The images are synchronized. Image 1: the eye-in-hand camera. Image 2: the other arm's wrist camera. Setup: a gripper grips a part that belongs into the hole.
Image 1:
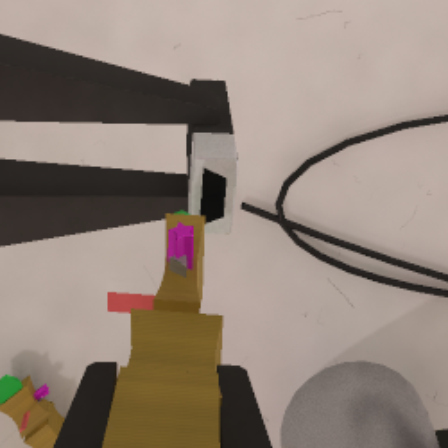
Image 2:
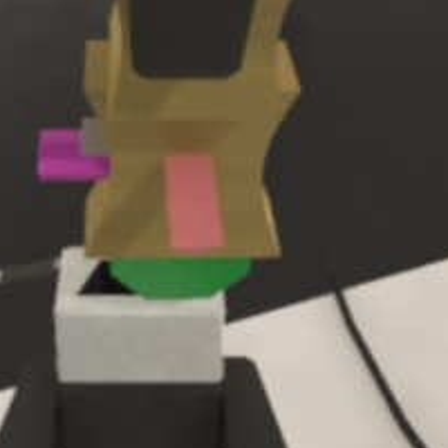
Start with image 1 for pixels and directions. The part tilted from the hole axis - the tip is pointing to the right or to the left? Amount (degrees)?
Right, 5°
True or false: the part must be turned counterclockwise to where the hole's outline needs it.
False
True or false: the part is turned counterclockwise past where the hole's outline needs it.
True
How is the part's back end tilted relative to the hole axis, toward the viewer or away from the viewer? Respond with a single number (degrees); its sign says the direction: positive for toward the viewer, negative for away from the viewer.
-1
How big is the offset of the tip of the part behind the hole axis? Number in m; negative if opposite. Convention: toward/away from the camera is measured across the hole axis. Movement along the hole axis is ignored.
0.003
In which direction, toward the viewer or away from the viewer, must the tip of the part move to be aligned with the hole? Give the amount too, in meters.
Toward, 0.003 m
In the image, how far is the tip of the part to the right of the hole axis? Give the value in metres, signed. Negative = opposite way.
-0.006
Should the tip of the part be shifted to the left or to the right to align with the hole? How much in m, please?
Right, 0.006 m
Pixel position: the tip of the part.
(187, 224)
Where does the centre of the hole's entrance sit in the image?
(213, 197)
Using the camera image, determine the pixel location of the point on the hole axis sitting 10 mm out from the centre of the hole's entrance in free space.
(216, 230)
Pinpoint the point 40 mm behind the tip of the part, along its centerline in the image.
(170, 416)
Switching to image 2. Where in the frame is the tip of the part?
(176, 289)
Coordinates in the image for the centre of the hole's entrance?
(140, 277)
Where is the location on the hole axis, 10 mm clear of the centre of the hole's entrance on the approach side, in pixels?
(139, 204)
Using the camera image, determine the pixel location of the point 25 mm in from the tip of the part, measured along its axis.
(187, 97)
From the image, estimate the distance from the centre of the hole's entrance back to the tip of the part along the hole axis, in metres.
0.004 m
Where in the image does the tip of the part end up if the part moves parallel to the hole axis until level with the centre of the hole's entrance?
(176, 317)
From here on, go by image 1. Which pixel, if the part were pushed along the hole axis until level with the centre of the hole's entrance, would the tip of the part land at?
(187, 212)
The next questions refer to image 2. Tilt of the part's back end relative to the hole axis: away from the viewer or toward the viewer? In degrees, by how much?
Toward, 4°
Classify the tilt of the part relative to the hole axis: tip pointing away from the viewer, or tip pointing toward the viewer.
Away
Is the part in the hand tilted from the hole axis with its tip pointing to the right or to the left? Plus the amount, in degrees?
Left, 2°
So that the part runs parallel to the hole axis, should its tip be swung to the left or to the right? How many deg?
Right, 2°
